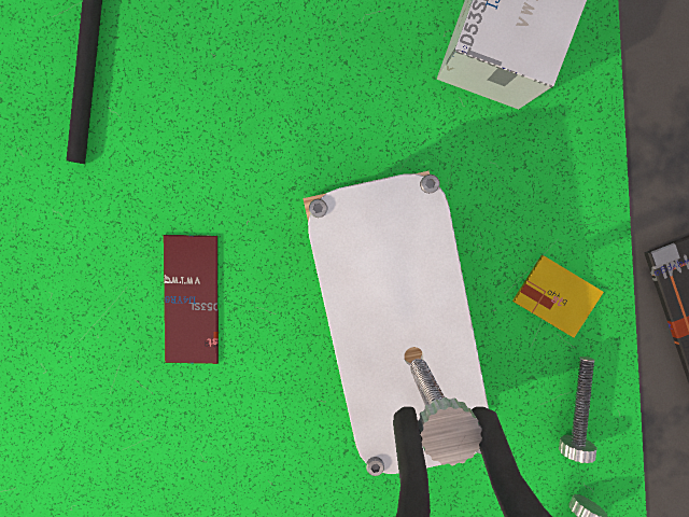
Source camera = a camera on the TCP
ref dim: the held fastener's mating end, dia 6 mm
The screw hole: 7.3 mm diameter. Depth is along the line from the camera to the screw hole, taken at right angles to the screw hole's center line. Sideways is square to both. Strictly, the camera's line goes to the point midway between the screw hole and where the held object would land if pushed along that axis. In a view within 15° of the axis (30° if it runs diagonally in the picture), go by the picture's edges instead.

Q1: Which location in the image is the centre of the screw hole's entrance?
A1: [413, 356]
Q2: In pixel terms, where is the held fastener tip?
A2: [418, 366]
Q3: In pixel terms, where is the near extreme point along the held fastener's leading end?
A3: [414, 359]
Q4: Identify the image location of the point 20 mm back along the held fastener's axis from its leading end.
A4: [430, 392]
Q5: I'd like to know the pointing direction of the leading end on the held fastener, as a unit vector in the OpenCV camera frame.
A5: [0.00, -0.11, 0.99]
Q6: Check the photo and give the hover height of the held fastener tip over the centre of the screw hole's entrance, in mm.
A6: 13.5 mm
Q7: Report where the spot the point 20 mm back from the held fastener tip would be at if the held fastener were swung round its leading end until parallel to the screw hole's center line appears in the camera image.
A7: [430, 390]
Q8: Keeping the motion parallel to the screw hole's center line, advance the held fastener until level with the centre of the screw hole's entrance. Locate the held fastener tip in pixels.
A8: [411, 353]
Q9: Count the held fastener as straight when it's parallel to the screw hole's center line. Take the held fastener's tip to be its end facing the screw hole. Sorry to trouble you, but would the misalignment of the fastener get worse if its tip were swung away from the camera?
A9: No
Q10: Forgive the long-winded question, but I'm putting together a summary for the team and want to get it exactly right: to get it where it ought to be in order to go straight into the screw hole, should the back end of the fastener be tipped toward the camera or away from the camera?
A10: Toward
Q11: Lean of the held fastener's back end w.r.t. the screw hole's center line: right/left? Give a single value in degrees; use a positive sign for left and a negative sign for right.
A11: 1
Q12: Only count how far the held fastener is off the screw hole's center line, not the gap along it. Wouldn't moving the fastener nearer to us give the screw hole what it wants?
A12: No
